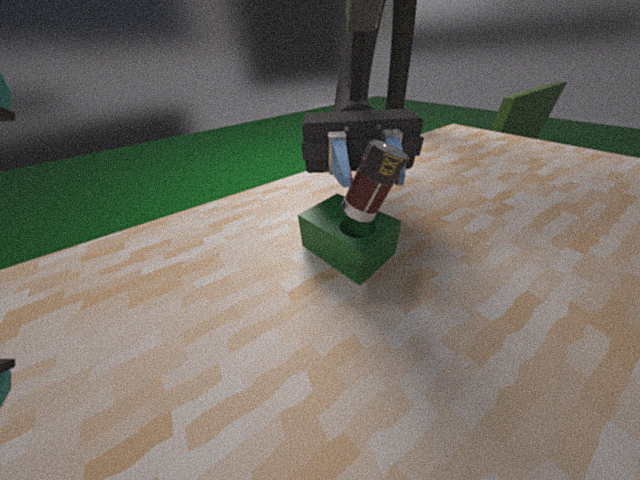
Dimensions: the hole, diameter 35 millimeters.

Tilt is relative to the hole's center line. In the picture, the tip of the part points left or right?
left
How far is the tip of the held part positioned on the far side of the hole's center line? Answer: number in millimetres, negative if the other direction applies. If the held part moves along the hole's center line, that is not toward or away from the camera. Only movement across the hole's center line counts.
4.3
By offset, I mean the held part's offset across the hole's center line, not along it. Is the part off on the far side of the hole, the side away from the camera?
Yes
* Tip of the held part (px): [357, 211]
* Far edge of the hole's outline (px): [357, 216]
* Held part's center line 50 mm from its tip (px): [383, 162]
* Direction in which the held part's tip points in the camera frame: [-0.31, 0.72, 0.62]
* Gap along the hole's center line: 14.9 mm
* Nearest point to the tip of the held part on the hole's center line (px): [358, 213]
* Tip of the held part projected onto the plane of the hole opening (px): [356, 223]
